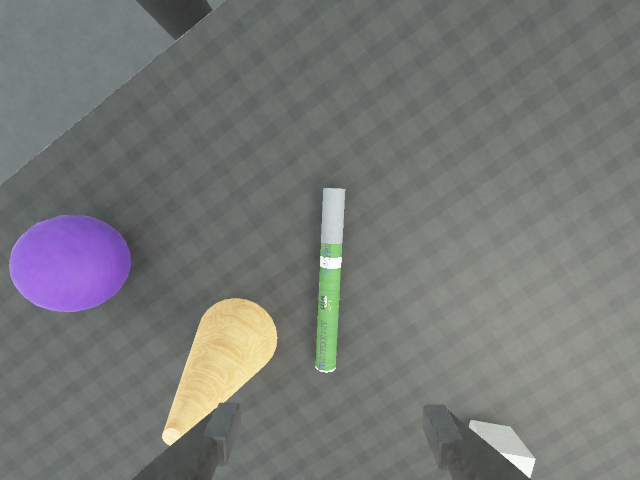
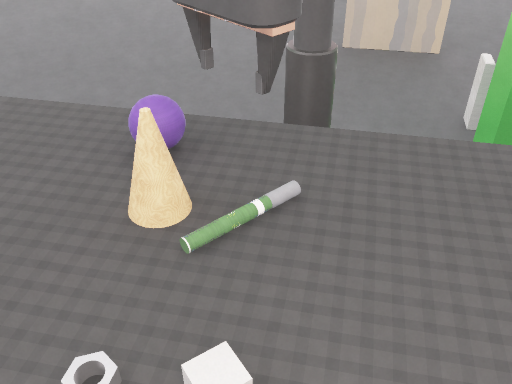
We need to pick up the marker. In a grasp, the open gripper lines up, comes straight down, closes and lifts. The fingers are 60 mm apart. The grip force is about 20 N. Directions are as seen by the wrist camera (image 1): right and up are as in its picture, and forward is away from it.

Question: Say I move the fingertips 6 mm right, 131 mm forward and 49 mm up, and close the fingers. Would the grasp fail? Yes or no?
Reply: Yes

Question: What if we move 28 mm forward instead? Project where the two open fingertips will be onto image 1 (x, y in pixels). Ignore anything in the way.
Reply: (257, 378) and (400, 379)

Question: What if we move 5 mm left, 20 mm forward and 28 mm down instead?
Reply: (240, 458) and (393, 460)

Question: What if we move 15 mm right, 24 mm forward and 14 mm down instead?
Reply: (291, 416) and (439, 418)

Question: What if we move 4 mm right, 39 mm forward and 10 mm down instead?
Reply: (270, 390) and (403, 392)
